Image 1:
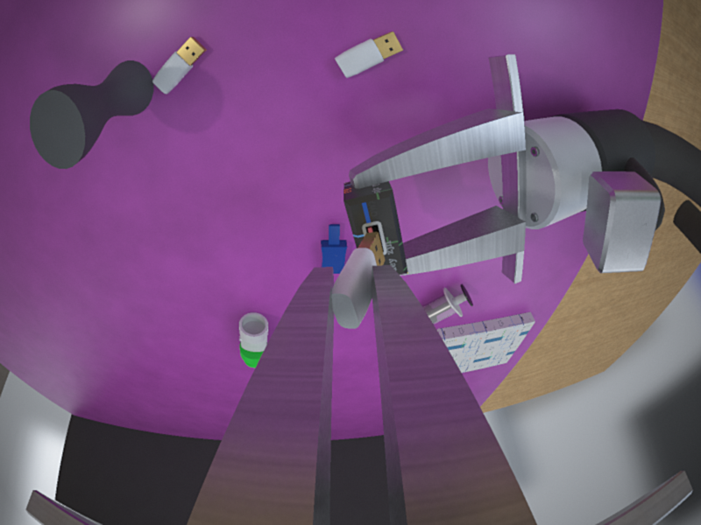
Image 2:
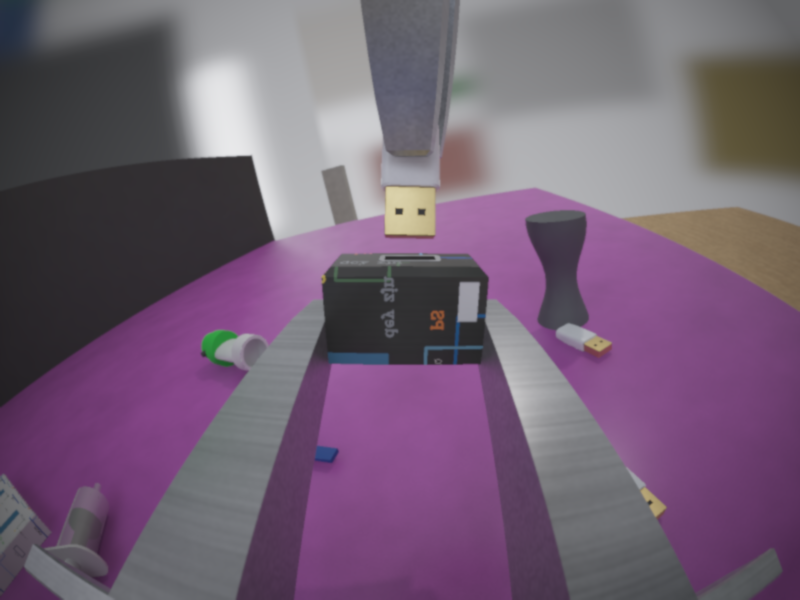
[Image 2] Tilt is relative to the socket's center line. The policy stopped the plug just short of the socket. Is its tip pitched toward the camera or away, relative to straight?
Its tip is pitched toward the camera.

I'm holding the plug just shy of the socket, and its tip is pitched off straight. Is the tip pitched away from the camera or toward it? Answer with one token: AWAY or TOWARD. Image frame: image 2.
TOWARD
